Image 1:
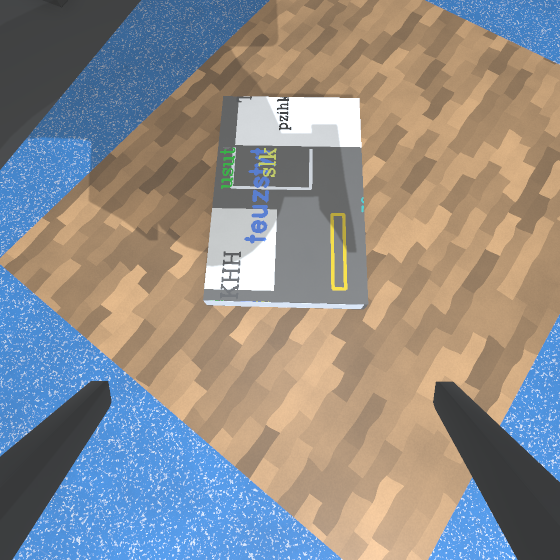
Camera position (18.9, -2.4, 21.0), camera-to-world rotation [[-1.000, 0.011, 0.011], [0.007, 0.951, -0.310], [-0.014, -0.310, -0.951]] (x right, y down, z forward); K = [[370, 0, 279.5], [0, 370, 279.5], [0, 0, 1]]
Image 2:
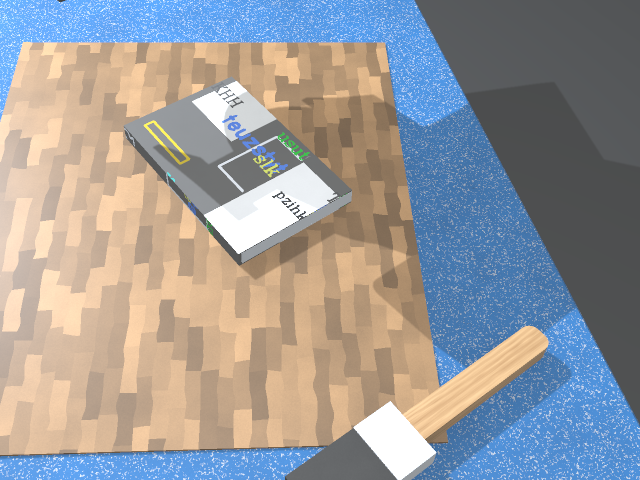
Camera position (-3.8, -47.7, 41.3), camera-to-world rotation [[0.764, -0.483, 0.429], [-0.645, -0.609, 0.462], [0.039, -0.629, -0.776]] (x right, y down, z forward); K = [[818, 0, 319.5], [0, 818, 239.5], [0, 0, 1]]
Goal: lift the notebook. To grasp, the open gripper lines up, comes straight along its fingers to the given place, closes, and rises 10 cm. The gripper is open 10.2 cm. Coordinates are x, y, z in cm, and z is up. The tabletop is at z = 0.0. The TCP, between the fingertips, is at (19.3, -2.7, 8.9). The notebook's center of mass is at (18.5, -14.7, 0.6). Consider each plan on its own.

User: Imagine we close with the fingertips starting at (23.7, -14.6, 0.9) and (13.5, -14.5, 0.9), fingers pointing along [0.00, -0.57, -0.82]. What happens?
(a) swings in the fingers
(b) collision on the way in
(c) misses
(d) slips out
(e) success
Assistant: e

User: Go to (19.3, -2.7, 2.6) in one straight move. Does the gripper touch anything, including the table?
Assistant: No.

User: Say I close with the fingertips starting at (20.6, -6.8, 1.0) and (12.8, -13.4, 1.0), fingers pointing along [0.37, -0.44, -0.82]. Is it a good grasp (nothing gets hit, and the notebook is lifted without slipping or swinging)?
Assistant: No

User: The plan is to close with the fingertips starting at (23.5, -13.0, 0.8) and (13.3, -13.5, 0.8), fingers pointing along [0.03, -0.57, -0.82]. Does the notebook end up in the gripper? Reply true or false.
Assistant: true

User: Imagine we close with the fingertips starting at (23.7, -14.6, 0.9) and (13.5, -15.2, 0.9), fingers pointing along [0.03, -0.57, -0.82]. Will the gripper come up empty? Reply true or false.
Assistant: false

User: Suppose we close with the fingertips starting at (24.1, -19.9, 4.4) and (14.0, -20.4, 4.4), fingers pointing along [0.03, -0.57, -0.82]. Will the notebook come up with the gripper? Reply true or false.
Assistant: false
